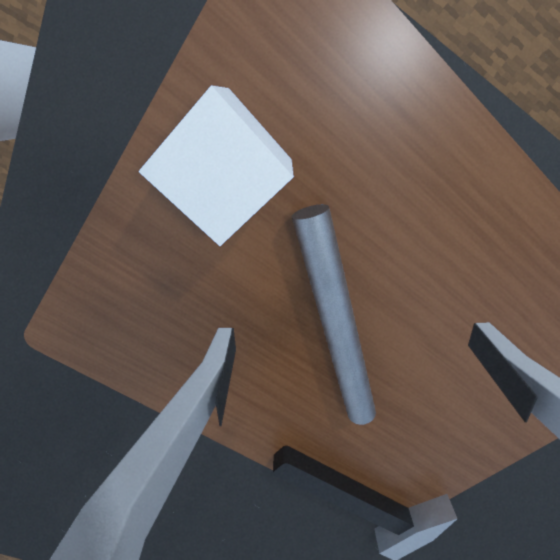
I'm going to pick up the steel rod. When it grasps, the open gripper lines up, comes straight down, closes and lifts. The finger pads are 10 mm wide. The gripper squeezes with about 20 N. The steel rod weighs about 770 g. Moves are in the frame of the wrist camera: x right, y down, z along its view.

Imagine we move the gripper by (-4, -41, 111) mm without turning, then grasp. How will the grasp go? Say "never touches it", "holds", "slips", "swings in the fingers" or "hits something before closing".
slips

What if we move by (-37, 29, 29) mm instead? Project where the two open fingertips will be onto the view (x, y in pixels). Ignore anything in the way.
(159, 393) and (349, 390)

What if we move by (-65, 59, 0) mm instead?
(53, 504) and (285, 502)
